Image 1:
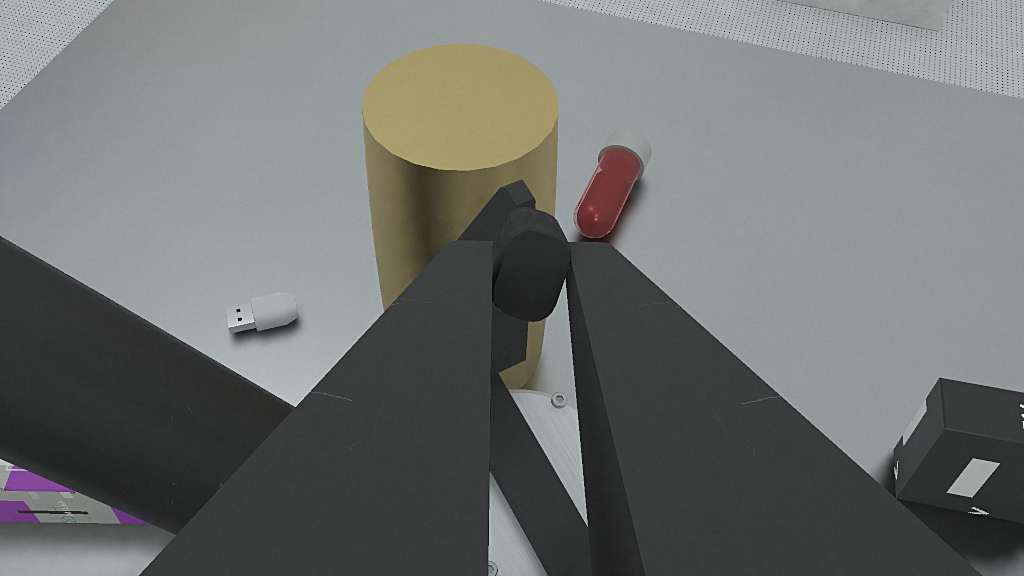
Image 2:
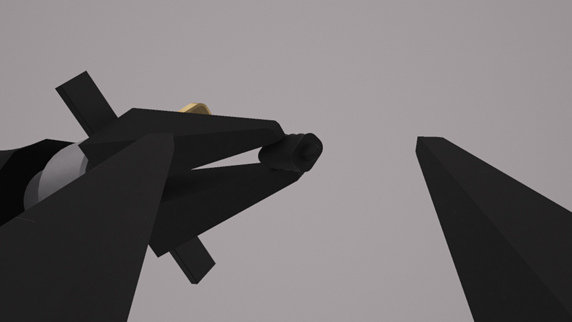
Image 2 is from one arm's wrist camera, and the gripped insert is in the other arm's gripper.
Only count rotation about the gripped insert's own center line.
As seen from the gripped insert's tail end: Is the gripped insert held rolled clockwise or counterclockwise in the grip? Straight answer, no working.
Clockwise

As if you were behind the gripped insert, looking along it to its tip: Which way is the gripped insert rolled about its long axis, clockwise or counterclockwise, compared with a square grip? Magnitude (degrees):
Clockwise, 17 deg

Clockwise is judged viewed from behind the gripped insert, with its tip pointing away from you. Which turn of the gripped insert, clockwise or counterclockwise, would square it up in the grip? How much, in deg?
Counterclockwise, 17 deg
